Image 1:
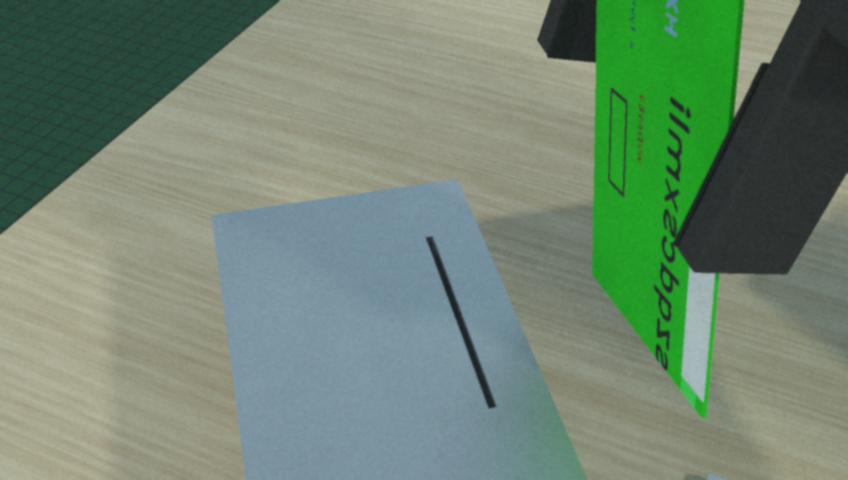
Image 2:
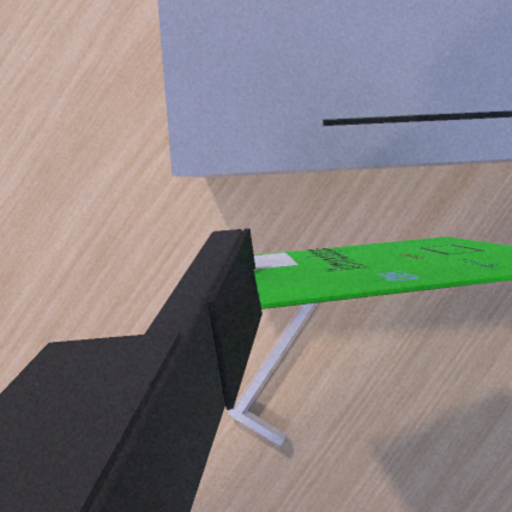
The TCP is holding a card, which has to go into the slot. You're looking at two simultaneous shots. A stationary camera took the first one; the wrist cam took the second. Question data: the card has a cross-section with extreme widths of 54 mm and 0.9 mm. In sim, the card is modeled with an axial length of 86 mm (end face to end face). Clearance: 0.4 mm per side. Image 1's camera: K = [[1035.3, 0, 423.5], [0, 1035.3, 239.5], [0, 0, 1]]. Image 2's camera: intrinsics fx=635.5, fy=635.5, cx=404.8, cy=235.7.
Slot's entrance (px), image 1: [458, 313]
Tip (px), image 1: [643, 339]
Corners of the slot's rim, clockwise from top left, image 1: [426, 238], [433, 236], [496, 404], [487, 405]
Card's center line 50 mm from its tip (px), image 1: [654, 119]
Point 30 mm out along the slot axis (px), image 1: [461, 209]
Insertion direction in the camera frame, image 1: [0.00, 0.76, 0.65]
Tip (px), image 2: [352, 247]
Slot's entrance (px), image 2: [422, 118]
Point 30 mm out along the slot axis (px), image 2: [433, 104]
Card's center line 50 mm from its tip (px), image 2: [396, 262]
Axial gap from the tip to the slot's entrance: 0.53 cm
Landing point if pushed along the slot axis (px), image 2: [352, 245]
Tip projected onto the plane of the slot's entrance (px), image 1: [639, 356]
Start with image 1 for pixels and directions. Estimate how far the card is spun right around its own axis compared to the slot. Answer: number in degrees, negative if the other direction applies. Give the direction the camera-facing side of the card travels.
1
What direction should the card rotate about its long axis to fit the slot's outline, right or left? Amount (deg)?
Left, 1 degree
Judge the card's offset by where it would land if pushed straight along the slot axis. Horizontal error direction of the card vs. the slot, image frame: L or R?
R
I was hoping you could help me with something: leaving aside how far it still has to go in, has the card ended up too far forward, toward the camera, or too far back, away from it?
forward
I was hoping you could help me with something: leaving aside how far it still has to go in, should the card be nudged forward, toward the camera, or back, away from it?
back
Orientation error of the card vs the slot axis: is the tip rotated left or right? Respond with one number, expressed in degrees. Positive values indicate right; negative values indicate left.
5
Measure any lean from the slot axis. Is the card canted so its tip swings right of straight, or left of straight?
Right
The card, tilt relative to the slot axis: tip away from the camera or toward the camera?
Toward
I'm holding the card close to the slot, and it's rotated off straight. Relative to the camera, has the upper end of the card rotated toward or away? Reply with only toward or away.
away
